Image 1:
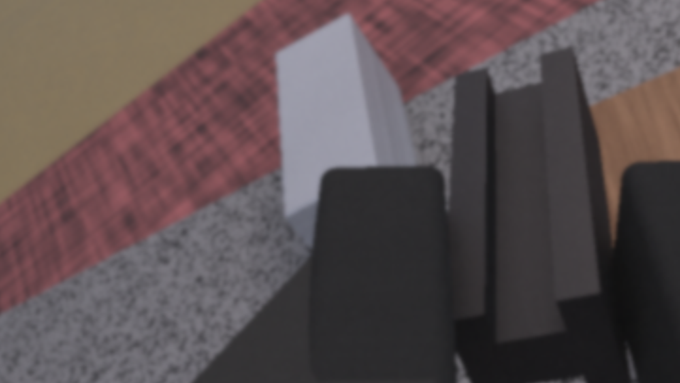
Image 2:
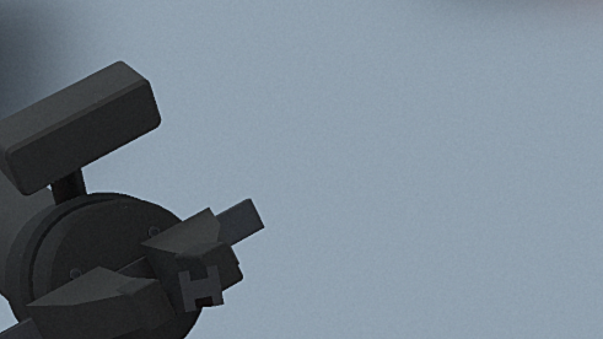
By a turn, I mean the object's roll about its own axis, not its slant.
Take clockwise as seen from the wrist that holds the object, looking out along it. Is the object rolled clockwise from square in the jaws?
no
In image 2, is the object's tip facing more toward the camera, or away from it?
toward
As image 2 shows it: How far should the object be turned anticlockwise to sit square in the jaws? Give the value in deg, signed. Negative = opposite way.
+17.9
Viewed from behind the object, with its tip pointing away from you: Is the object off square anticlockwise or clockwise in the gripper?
anticlockwise
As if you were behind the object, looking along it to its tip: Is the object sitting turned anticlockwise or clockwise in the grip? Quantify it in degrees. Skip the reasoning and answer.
17.9 deg anticlockwise
